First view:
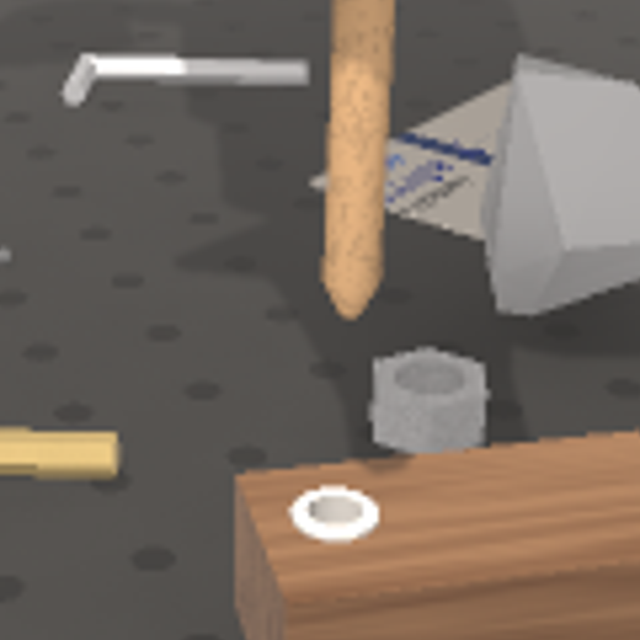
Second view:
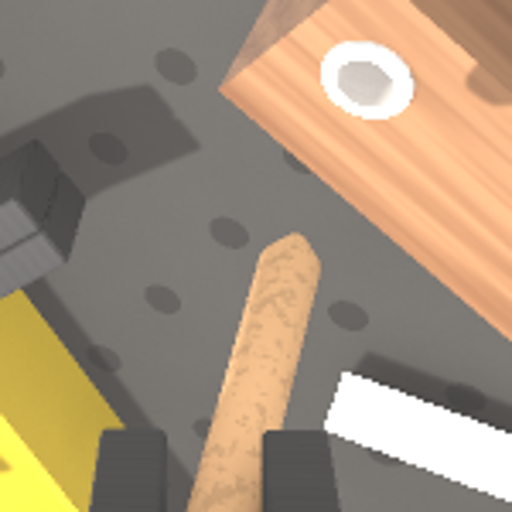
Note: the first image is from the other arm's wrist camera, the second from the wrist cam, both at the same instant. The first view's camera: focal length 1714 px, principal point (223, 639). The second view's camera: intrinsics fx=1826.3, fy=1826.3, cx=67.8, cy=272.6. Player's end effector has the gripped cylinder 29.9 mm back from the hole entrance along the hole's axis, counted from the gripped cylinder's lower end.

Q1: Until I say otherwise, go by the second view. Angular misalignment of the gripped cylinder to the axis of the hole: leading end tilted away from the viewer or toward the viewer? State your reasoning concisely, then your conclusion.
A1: If it were straight, the gripped cylinder would be seen about 48° from end-on
It's seen about 40° from end-on
Its tail end leans 48 - 40 = 8° toward the viewer, so its leading end points away from the viewer
=> Away

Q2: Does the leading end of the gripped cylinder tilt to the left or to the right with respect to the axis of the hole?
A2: Left
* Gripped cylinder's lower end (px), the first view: (349, 314)
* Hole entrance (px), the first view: (335, 510)
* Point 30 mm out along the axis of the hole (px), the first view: (343, 314)
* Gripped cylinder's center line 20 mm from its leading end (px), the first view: (357, 156)
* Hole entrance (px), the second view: (365, 83)
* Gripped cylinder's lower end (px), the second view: (295, 242)
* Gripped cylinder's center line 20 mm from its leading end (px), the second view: (265, 354)
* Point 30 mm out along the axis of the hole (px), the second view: (289, 239)
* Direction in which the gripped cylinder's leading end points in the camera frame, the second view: [0.26, -0.64, 0.73]
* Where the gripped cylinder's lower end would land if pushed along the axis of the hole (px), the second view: (370, 87)
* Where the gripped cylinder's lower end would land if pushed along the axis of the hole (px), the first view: (341, 508)

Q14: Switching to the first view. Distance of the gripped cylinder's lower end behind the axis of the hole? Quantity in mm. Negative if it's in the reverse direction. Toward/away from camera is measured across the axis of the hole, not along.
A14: 0.3
